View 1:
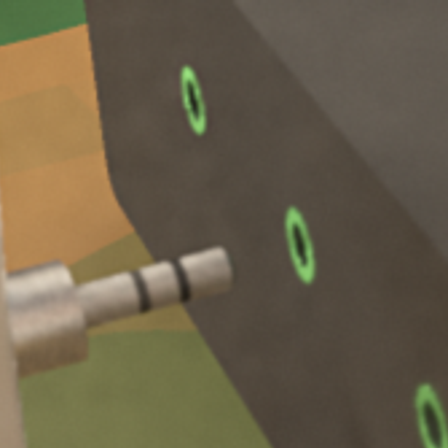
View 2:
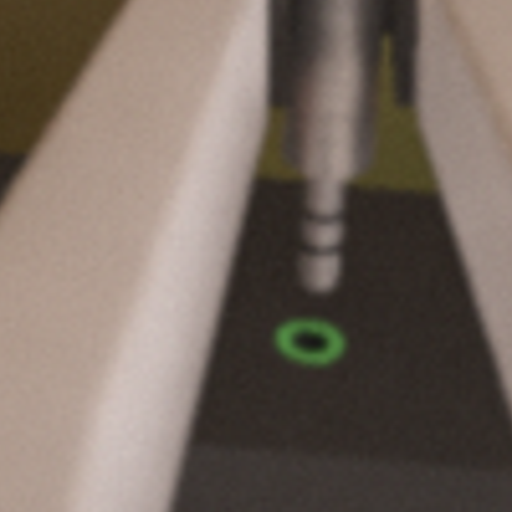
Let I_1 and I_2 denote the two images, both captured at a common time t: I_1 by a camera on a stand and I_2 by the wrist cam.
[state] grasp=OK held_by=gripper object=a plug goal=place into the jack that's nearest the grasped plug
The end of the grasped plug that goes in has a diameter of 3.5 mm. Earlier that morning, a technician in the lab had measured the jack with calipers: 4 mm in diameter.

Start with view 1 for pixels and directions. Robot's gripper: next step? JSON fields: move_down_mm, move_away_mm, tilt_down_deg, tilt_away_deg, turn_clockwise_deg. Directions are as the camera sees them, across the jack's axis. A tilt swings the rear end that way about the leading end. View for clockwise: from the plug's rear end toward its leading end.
{"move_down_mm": -0.5, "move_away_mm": -0.2, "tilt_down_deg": -2, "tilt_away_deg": 2, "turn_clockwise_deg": 0}
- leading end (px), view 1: (230, 267)
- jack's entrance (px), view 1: (300, 245)
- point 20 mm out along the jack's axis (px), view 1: (70, 299)
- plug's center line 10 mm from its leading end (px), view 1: (117, 297)
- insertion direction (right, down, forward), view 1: [0.93, -0.26, 0.26]
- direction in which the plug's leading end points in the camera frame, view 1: [0.91, -0.29, 0.29]
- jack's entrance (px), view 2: (310, 341)
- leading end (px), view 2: (317, 284)
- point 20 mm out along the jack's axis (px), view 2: (334, 160)
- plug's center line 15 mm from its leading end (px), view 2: (328, 144)
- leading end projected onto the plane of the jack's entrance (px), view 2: (309, 338)
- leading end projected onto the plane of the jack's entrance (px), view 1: (300, 251)
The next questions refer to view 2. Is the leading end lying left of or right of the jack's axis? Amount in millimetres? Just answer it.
0 mm
